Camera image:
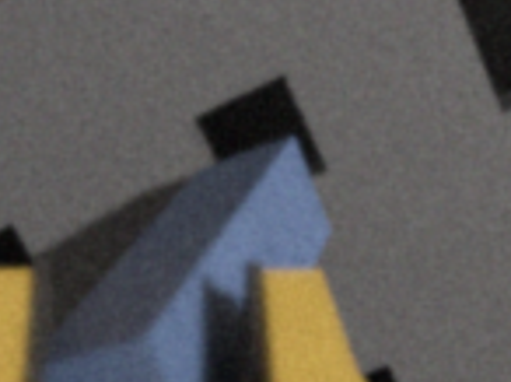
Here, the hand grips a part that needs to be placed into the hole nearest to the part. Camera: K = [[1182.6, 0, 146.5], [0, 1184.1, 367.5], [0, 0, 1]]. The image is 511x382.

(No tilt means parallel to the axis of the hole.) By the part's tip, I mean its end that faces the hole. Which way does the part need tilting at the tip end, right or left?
Left
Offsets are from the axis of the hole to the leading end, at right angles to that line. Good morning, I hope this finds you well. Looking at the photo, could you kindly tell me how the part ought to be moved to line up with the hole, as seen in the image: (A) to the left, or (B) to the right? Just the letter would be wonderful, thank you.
A
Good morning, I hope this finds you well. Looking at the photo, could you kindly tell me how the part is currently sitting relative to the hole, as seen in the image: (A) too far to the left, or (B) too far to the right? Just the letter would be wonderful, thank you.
B
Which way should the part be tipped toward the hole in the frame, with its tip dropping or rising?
dropping
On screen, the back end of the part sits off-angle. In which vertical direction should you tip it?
Up
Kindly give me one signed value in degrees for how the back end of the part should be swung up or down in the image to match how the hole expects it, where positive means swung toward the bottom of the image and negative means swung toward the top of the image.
-4°
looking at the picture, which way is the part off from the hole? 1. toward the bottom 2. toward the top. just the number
1
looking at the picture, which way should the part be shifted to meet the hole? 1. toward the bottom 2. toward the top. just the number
2
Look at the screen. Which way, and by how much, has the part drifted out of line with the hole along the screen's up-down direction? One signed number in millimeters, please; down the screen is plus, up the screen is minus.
+3 mm
